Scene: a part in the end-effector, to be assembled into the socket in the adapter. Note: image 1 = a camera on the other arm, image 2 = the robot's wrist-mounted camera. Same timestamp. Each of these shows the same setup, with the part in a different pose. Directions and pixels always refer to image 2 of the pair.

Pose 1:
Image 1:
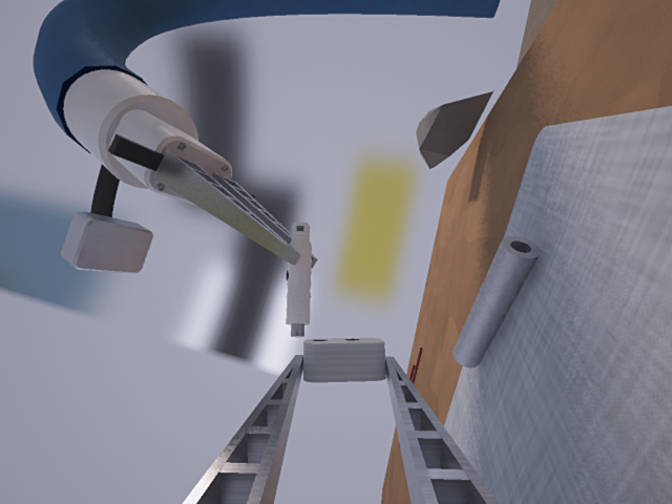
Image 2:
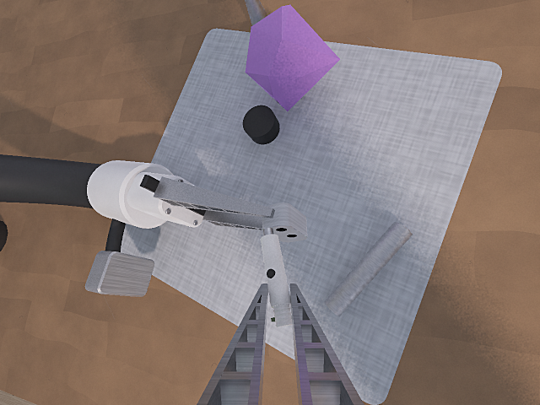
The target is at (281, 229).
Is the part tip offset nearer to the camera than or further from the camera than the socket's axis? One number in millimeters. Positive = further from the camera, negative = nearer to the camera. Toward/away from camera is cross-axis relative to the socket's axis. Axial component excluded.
-7
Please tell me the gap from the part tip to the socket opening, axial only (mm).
2

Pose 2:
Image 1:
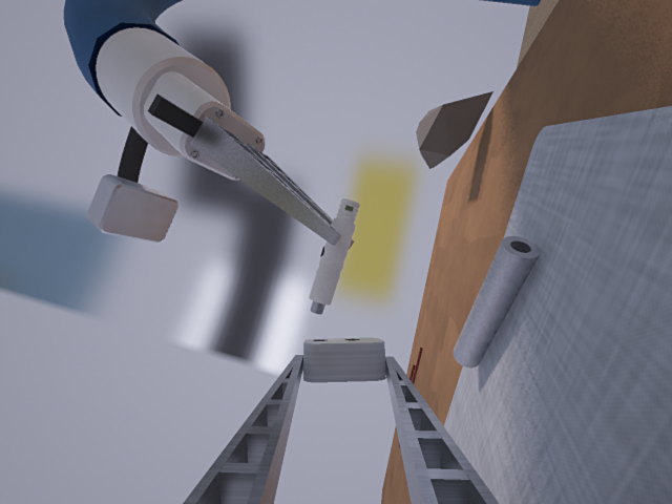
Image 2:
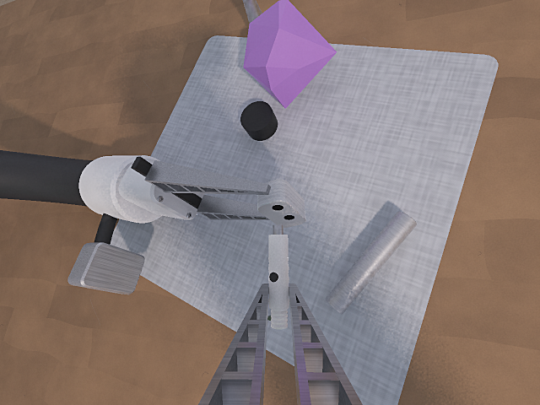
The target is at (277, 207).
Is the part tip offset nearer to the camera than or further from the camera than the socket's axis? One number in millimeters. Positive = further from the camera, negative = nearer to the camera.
-2
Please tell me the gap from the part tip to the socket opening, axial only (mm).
13
